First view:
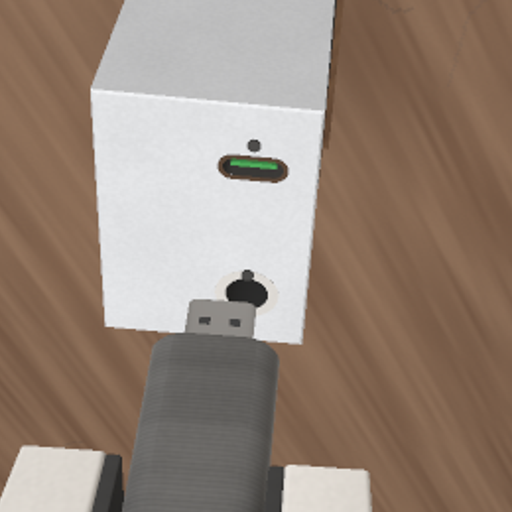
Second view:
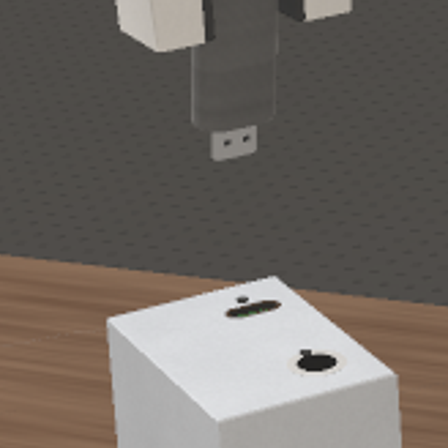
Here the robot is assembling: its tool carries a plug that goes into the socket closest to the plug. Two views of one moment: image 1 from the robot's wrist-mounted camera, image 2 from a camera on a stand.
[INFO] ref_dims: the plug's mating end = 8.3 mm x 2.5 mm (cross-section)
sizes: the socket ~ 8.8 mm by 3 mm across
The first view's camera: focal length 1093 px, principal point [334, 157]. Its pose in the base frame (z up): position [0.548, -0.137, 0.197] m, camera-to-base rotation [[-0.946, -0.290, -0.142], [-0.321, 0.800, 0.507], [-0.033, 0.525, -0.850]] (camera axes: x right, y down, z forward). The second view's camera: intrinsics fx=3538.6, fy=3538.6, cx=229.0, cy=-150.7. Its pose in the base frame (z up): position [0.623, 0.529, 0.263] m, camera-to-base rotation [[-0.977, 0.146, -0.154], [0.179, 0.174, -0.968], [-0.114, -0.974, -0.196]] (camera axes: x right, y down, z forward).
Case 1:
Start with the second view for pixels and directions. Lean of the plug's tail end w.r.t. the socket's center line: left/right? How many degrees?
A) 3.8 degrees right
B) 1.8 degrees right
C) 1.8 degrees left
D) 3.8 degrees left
A
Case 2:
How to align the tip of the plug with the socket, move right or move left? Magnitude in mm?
Right, 1.2 mm
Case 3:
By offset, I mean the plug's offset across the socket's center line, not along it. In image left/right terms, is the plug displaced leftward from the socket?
Yes
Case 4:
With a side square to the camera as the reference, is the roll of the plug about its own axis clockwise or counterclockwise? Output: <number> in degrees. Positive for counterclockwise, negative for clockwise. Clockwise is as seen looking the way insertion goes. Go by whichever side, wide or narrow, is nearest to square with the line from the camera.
25.3
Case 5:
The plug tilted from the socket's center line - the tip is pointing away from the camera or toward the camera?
Away
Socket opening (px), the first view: [253, 168]
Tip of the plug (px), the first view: [222, 305]
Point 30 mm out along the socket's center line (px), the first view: [228, 319]
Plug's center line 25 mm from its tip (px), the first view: [196, 494]
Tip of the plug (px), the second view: [233, 154]
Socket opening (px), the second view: [252, 309]
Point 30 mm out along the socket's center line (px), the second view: [240, 149]
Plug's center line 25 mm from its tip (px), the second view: [233, 24]
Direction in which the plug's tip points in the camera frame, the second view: [0.00, 0.91, 0.41]
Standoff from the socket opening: 28.8 mm
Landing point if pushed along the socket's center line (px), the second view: [245, 308]
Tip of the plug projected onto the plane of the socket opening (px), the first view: [247, 161]
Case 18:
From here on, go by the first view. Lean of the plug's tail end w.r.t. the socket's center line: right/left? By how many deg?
Right, 1.5 degrees
